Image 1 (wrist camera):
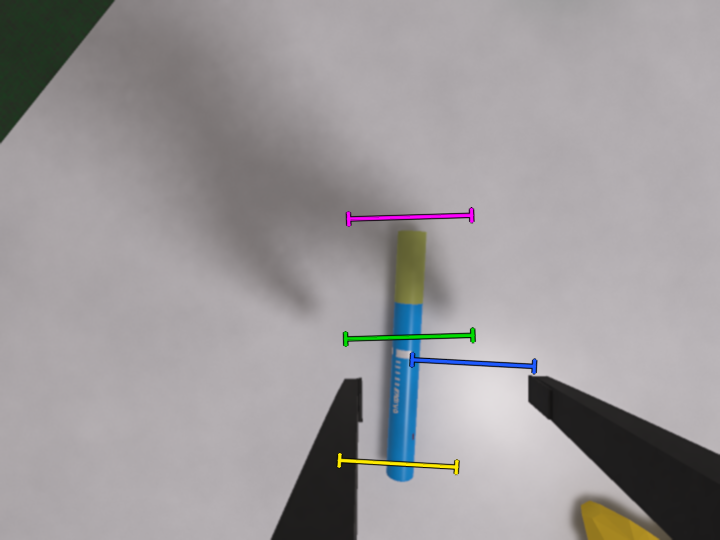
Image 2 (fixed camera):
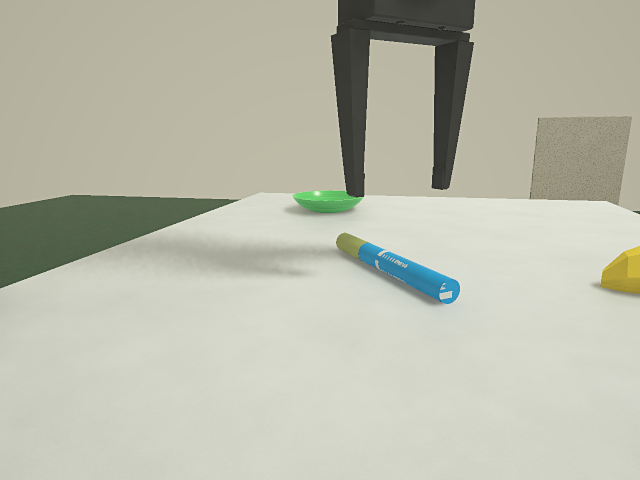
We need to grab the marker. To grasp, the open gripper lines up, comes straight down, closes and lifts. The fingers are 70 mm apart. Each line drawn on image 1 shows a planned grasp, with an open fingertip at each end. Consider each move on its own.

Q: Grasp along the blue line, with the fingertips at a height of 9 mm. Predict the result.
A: A finger hits the marker on the way in.

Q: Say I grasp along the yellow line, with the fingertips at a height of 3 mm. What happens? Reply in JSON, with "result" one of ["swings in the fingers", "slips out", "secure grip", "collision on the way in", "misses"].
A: {"result": "secure grip"}

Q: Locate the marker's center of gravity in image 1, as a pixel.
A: (405, 353)
